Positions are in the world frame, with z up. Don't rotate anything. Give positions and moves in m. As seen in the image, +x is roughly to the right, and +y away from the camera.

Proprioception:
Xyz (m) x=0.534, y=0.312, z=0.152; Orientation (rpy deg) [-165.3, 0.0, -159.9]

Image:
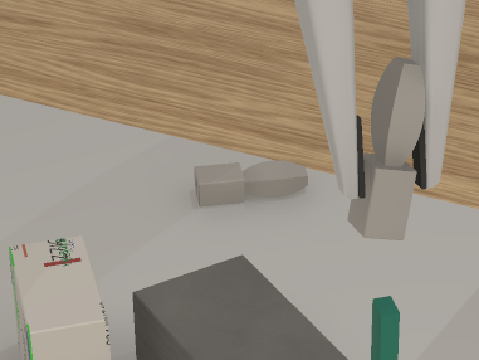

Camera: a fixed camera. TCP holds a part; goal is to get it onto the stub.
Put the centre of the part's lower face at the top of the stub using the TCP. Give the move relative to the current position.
x=0.004, y=0.002, z=-0.032
